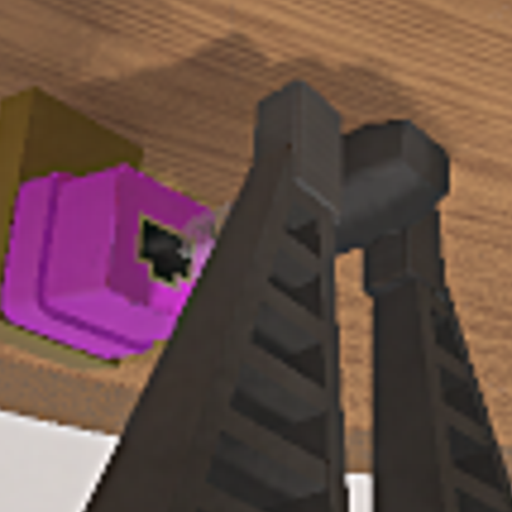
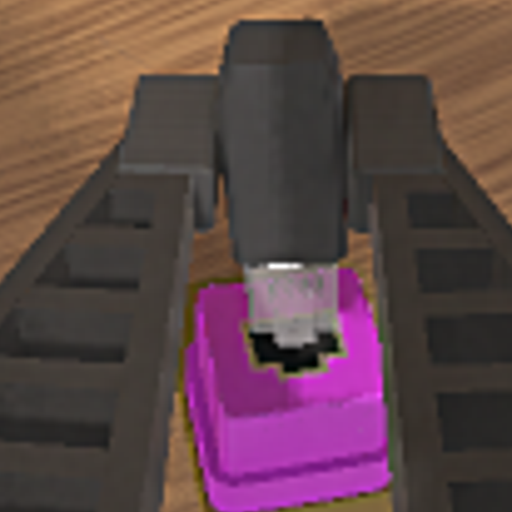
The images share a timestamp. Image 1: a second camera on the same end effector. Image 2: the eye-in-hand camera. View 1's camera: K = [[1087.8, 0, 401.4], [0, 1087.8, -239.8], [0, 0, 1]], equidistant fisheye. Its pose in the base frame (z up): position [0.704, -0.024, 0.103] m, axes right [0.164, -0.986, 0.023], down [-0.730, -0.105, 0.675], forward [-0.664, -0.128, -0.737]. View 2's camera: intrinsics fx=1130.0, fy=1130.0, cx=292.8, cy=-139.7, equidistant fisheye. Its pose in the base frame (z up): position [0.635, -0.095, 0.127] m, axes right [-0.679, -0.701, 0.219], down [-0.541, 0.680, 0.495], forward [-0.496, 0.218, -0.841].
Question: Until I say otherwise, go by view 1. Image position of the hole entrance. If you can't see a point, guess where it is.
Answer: (166, 249)

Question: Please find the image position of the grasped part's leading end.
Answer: (207, 255)

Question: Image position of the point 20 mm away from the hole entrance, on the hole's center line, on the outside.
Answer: (254, 227)

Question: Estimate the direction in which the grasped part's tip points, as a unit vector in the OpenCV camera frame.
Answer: [-0.78, 0.54, 0.32]

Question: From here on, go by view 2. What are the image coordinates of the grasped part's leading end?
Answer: (295, 315)

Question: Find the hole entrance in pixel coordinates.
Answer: (293, 339)

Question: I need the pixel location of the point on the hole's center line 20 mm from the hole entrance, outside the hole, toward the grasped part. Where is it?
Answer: (300, 251)

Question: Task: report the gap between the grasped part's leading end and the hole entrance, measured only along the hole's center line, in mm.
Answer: 11.0

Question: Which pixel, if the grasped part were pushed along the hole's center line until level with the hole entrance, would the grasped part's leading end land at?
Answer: (292, 360)

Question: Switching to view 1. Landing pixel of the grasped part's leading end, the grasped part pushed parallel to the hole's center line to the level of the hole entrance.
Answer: (160, 266)

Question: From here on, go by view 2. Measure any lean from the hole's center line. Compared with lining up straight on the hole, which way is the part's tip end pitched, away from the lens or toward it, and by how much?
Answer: Toward the lens, 5°

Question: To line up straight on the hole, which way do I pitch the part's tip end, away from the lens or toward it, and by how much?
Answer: Away from the lens, 5°

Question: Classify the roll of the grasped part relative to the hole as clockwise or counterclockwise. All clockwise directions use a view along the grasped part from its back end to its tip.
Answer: Clockwise

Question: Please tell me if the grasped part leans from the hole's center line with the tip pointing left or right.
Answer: Right

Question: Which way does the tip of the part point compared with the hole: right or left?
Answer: Right

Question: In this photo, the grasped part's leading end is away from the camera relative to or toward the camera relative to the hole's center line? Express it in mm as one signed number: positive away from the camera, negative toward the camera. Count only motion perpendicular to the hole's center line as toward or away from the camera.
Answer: -3.8

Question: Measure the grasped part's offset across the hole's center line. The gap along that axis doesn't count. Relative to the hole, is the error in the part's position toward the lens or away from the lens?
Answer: Toward the lens
